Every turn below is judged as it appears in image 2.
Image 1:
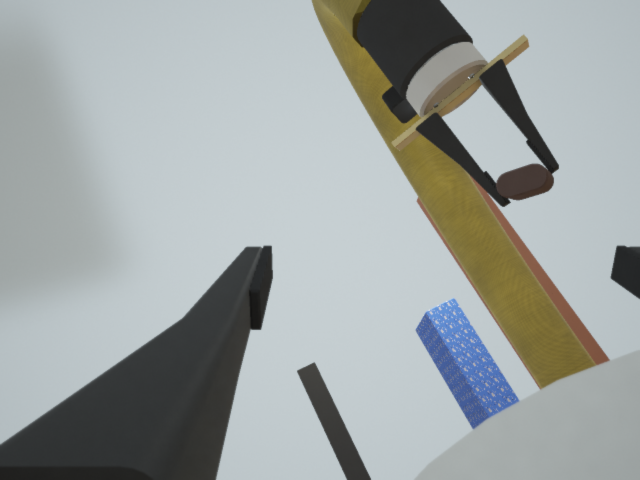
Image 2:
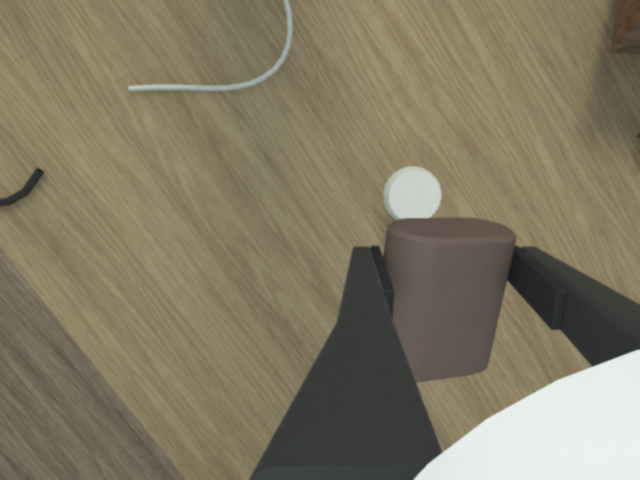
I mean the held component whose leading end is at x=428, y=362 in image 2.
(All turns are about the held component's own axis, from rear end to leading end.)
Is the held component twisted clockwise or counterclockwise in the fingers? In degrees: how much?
20° counterclockwise
